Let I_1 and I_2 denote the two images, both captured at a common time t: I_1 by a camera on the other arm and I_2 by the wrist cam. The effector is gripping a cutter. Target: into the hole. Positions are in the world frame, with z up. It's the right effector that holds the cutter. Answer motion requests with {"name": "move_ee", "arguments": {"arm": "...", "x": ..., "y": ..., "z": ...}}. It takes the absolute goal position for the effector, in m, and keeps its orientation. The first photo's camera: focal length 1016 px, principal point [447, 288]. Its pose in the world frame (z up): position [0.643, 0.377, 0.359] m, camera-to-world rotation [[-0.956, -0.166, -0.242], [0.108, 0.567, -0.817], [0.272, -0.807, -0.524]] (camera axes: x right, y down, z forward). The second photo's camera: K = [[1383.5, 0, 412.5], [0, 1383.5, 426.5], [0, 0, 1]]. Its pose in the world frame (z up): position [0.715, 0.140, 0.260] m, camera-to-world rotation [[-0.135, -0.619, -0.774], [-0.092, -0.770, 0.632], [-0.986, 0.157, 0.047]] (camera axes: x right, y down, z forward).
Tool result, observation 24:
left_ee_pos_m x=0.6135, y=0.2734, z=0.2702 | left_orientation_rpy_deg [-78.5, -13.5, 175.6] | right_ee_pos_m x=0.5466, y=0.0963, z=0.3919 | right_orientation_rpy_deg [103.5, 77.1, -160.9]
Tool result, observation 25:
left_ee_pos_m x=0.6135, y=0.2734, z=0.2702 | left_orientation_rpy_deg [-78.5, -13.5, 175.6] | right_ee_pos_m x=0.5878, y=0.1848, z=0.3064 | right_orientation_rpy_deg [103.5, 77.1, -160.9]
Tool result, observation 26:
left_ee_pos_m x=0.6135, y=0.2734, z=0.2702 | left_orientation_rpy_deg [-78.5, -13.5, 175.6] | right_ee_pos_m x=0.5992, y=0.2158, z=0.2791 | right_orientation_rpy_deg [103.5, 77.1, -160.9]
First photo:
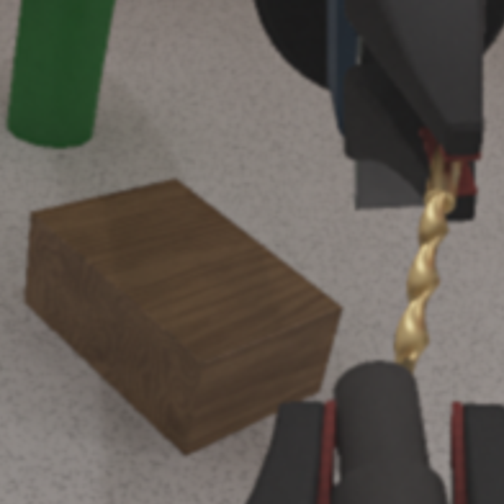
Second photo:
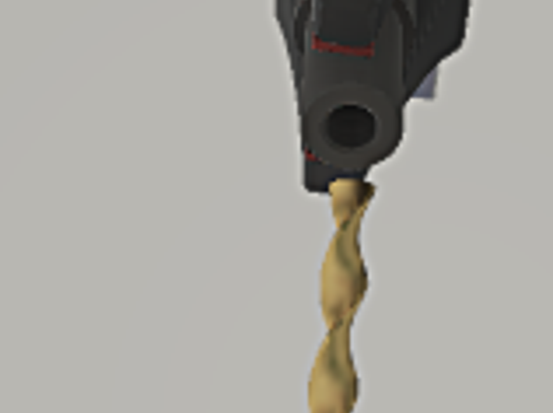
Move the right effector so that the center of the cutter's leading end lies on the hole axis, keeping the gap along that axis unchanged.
{"name": "move_ee", "arguments": {"arm": "right", "x": 0.6041, "y": 0.2160, "z": 0.2786}}
